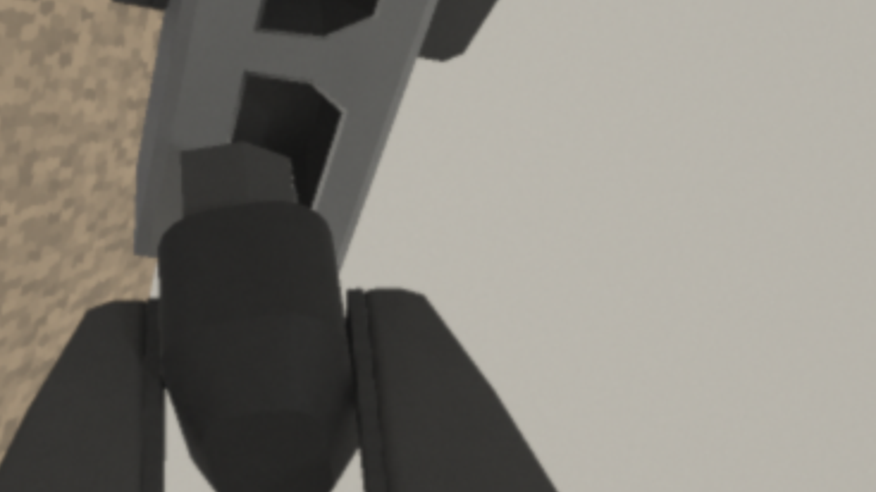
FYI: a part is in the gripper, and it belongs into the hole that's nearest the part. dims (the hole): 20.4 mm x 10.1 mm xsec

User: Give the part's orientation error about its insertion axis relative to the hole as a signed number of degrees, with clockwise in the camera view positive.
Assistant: -20°
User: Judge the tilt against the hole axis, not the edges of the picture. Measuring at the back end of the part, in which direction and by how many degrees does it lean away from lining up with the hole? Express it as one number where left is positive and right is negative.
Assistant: -2°
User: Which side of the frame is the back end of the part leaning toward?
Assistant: Right
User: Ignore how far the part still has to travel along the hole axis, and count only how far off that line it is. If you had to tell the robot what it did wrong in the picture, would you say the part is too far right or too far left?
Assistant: I'd say it's too far left.
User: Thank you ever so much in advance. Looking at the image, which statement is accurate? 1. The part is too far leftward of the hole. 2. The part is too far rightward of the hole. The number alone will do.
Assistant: 1
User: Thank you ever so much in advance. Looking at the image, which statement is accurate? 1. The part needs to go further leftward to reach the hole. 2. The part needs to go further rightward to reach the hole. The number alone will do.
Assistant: 2
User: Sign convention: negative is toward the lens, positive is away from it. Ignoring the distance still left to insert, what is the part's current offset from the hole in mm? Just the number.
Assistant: -2.3
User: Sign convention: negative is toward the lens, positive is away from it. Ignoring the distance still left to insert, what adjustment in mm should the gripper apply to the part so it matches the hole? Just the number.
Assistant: 2.3
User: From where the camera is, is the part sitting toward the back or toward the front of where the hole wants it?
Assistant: front
